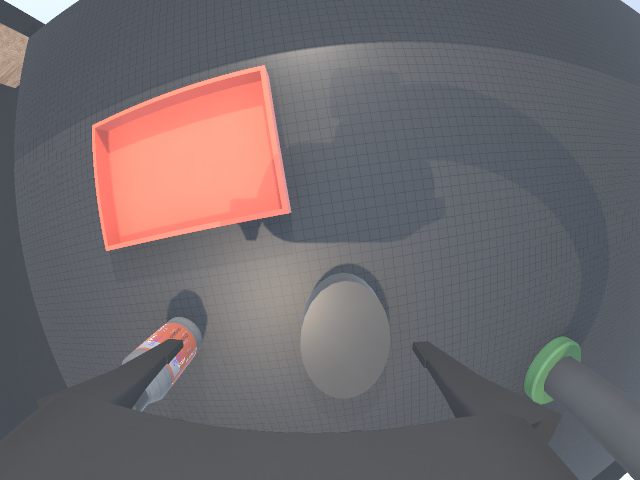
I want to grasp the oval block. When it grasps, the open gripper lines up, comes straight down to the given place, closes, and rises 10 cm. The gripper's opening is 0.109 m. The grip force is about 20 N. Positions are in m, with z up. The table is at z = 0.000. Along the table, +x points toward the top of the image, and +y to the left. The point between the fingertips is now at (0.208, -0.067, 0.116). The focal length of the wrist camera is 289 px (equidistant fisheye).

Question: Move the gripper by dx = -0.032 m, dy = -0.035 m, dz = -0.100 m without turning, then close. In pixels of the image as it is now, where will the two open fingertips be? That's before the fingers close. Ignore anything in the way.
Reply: (279, 324) and (410, 321)

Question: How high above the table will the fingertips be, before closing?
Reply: 0.015 m

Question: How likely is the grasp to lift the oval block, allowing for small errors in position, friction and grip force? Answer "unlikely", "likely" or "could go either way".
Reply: likely

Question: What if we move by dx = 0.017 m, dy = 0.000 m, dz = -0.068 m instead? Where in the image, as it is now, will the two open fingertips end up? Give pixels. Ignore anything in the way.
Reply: (221, 275) and (383, 275)

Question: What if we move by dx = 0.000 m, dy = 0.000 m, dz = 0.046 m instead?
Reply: (134, 397) and (451, 405)

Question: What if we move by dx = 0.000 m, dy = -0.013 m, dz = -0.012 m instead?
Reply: (215, 335) and (429, 333)

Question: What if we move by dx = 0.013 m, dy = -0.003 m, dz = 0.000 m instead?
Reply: (184, 318) and (421, 319)

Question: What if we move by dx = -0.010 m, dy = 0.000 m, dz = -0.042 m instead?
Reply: (213, 326) and (389, 327)

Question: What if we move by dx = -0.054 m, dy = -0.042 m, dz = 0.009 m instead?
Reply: (273, 444) and (472, 426)

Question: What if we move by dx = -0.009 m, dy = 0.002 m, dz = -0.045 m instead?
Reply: (211, 324) and (385, 325)

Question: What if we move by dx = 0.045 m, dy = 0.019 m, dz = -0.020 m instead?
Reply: (158, 244) and (369, 244)
